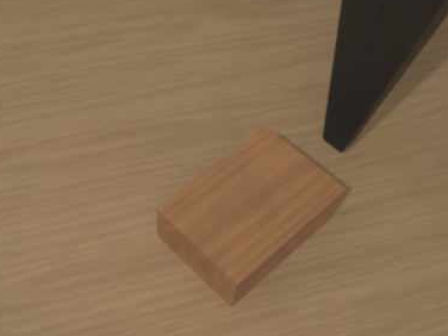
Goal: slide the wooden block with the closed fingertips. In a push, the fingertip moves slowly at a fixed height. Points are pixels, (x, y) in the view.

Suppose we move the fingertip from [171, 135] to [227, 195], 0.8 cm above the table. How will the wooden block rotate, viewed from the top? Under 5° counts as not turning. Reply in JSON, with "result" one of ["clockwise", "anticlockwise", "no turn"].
{"result": "no turn"}
